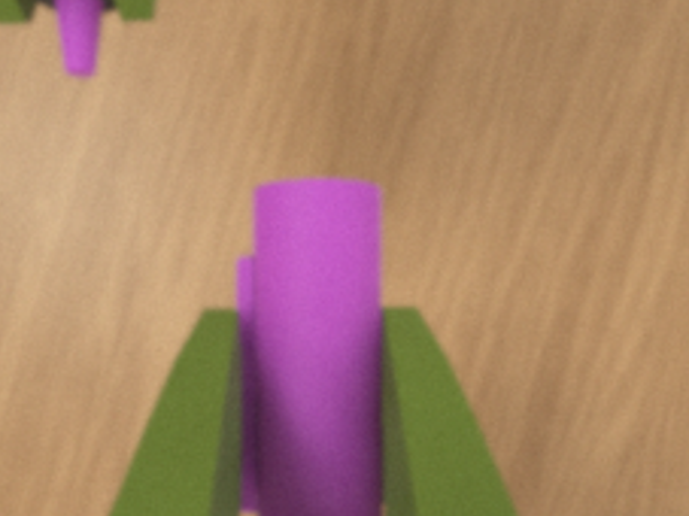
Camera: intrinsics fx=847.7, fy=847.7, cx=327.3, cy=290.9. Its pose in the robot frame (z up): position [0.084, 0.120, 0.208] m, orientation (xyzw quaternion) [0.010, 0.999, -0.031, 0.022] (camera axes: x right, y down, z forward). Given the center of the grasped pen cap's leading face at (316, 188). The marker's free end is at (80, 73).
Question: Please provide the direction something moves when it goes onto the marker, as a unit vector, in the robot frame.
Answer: [0.00, -1.00, 0.06]
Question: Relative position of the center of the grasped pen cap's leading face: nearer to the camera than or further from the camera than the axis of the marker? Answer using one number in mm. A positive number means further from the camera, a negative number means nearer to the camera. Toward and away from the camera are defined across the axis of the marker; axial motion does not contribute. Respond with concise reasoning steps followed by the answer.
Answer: Leading end at (316, 188), marker at (80, 73)
Gap along the axis ≈ 17.9 mm
Pushed straight on, it lands at (314, 60)
Its miss has a component of 17.6 px nearer to the camera
Scale that way ≈ 1.88 px/mm
Offset = 17.6 / 1.88 = 9.4 mm
Answer: -9.4
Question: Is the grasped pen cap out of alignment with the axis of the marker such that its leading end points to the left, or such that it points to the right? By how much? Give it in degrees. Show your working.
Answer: Leading end at (316, 188)
30 mm back along its center line: (319, 404)
If it were straight, that would be at (321, 403)
The difference has a component of 2.4 px to the left
At about 7.13 px/mm, that's 2.4 / 7.13 = 0.3 mm
Its back end leans asin(0.3 / 30) = 1° that way, so its leading end points to the right
Answer: right, 1 deg
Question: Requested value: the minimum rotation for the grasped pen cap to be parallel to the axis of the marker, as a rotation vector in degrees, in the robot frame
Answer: [-1, 0, 1]
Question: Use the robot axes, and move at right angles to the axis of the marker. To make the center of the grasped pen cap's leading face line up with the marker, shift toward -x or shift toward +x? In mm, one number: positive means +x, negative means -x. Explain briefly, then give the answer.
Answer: Move to the right ≈ -32.8 mm, along [-0.98, -0.01, -0.19]
Move further from the camera ≈ 9.4 mm, along [0.19, -0.06, -0.98]
x: -32.8 × -0.98 + 9.4 × 0.19 = 33.9 mm
Answer: 33.9
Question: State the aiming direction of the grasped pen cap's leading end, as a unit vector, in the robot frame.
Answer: [-0.01, -1.00, 0.05]
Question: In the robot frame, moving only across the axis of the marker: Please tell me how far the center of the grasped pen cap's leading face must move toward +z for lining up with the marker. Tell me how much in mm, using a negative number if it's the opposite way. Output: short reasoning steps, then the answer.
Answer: Move to the right ≈ -32.8 mm, along [-0.98, -0.01, -0.19]
Move further from the camera ≈ 9.4 mm, along [0.19, -0.06, -0.98]
z: -32.8 × -0.19 + 9.4 × -0.98 = -3.0 mm
Answer: -3.0
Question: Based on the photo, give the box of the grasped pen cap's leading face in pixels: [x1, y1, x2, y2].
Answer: [253, 179, 380, 196]
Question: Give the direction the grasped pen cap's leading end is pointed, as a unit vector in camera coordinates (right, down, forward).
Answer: [-0.01, -1.00, 0.01]
